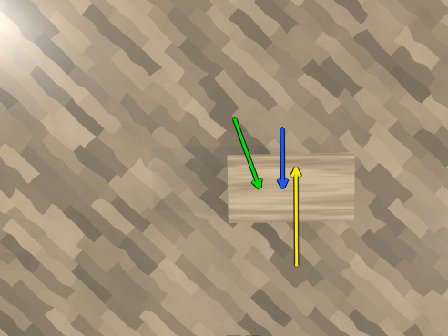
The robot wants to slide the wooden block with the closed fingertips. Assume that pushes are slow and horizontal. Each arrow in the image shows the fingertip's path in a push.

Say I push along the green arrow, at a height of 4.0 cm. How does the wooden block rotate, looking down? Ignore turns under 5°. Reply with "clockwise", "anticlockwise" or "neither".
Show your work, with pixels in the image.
The push goes from (234, 119) to (259, 187).
In the image, it goes mostly down.
The center of mass is at (285, 188).
The push's line passes left of the center of mass.
Pushing down, left of the center of mass, turns it counterclockwise.
Answer: anticlockwise
